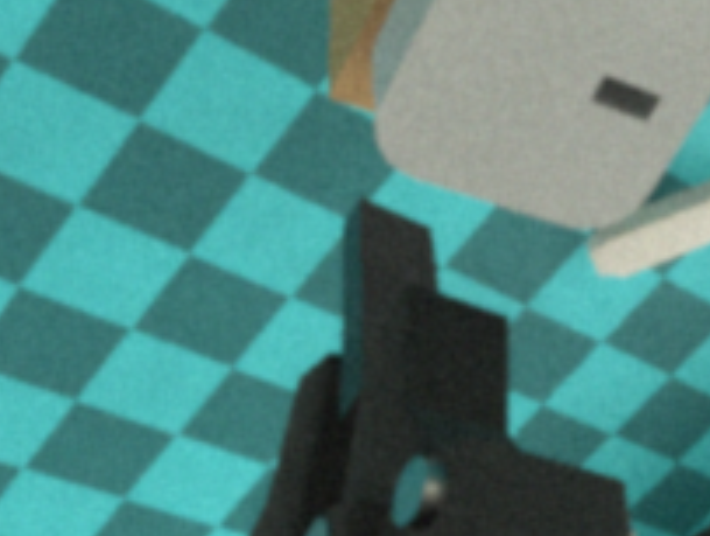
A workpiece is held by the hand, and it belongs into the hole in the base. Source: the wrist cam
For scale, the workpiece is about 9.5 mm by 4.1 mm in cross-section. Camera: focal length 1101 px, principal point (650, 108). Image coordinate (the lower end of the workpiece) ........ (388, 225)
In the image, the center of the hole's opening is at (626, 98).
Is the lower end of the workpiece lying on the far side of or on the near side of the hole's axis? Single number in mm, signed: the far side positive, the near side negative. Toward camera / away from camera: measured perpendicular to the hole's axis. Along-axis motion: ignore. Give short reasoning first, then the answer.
Leading end at (388, 225), hole at (626, 98)
Gap along the axis ≈ 31.3 mm
Pushed straight in, it lands at (380, 94)
Its miss has a component of 62.8 px to the near side
Scale that way ≈ 5.77 px/mm
Offset = 62.8 / 5.77 = 10.9 mm
Final answer: -10.9

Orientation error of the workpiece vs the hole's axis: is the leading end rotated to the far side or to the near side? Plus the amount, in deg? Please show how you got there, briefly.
Leading end at (388, 225)
10 mm back along its center line: (390, 269)
If it were straight, that would be at (391, 279)
The difference has a component of 9.4 px to the near side
At about 7.0 px/mm, that's 9.4 / 7.0 = 1.3 mm
Its rear end leans asin(1.3 / 10) = 7° that way, so its leading end points to the far side
Final answer: 7 deg to the far side

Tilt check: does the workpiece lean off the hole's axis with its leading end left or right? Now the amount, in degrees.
2 deg left

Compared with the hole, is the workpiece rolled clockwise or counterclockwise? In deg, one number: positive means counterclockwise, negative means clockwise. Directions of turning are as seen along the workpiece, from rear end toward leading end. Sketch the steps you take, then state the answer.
Across its leading end, its midline runs from (351, 210) to (423, 240)
Matched to the hole, that would run from (350, 213) to (424, 237)
So it's rolled about 6° clockwise
Final answer: -6

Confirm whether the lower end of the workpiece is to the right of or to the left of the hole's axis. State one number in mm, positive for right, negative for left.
-35.0

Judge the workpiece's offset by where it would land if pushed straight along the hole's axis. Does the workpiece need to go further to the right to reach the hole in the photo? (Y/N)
Y

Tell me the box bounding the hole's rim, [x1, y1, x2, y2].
[590, 74, 662, 121]

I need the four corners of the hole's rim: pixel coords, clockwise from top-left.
(605, 74), (662, 97), (646, 121), (590, 100)

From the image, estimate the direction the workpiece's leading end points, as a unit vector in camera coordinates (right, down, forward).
[-0.24, -0.39, 0.89]

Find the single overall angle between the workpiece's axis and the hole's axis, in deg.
8
